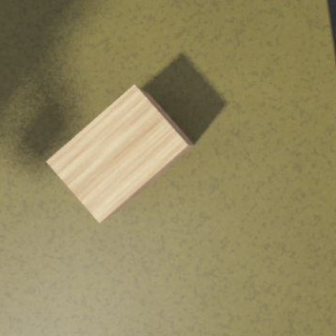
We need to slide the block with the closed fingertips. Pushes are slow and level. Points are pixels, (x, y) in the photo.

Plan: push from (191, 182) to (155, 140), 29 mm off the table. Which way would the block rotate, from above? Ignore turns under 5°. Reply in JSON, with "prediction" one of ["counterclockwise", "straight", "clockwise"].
{"prediction": "counterclockwise"}
